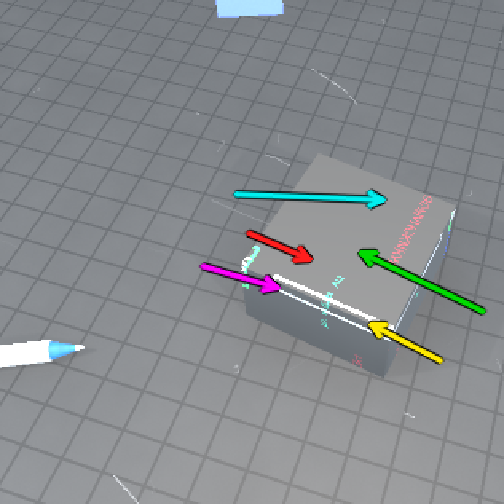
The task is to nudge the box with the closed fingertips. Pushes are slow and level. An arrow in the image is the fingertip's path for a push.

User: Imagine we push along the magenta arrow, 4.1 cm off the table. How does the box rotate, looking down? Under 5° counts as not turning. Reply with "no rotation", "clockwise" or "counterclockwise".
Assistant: counterclockwise
